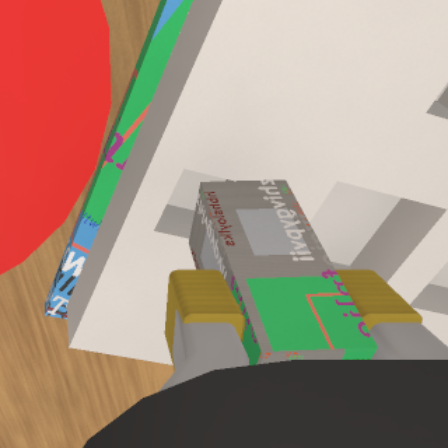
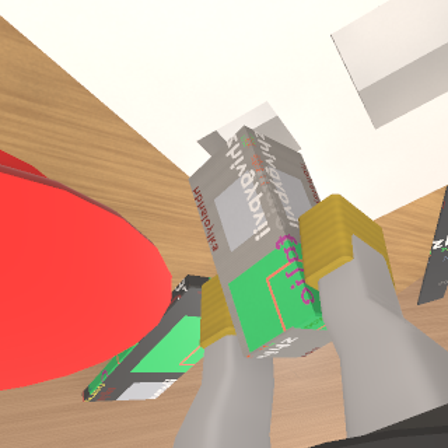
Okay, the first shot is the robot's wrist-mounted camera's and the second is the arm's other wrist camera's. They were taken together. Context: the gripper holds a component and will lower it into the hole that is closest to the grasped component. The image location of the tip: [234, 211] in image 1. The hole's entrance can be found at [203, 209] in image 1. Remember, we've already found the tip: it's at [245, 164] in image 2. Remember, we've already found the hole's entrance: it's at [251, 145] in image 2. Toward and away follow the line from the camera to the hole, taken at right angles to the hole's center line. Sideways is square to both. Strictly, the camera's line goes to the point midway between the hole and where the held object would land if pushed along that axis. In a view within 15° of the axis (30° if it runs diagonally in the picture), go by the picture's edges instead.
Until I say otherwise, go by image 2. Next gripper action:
Swing the component's back end 3.3° to the left and 4.9° nearer to the camera, pivoting on its tip. Twist it 17.1° clockwise, as seen from its back end. Move the component 2.7 mm to the right and 8.6 mm further from the camera. Then guide it straight in.
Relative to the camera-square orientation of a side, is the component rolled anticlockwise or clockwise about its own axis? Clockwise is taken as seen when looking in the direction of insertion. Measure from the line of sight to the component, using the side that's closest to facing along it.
Anticlockwise
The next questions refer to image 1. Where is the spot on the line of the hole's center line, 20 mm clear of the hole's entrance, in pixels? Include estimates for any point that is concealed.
[224, 259]
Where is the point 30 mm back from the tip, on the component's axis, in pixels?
[276, 314]
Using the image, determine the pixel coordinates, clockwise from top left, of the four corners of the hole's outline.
[183, 168], [256, 186], [221, 245], [153, 231]
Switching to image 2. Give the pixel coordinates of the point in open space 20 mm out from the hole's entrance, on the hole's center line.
[269, 206]
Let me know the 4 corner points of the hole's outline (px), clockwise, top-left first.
[196, 141], [267, 100], [301, 148], [238, 182]
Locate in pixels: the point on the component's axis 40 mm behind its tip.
[301, 317]
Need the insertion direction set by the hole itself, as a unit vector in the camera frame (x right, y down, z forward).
[-0.28, -0.86, 0.43]
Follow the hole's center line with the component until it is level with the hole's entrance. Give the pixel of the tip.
[234, 124]
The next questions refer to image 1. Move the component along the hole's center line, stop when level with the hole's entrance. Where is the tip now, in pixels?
[219, 181]
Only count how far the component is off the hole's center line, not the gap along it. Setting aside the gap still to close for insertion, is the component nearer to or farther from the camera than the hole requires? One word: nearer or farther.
nearer
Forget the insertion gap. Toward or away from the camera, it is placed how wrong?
Too much toward the camera
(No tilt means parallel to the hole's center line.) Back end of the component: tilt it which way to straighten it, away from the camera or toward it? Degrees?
Toward the camera, 5.1°
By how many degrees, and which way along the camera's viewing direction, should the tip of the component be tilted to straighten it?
5.1° away from the camera
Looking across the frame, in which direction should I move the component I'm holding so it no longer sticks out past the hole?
To the left.
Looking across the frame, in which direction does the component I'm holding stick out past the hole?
To the right.
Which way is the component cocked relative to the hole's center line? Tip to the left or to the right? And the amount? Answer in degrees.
Right, 2.9°
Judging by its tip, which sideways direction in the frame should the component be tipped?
Left
